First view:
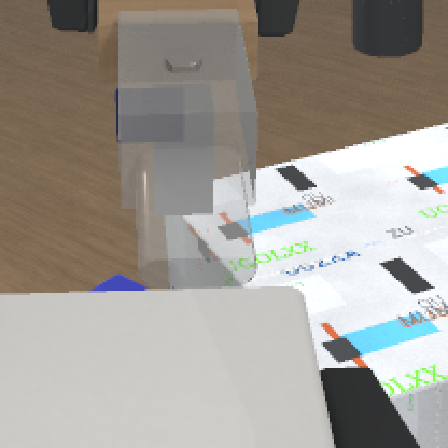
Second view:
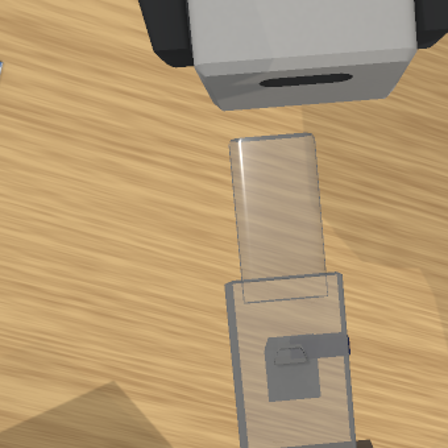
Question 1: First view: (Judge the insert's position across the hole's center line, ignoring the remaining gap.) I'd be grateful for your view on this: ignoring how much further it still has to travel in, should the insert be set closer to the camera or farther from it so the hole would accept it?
farther
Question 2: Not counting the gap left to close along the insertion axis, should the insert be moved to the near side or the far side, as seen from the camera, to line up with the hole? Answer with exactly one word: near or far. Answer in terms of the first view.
far
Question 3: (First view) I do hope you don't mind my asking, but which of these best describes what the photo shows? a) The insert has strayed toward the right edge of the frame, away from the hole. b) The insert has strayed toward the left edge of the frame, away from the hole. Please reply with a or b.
a
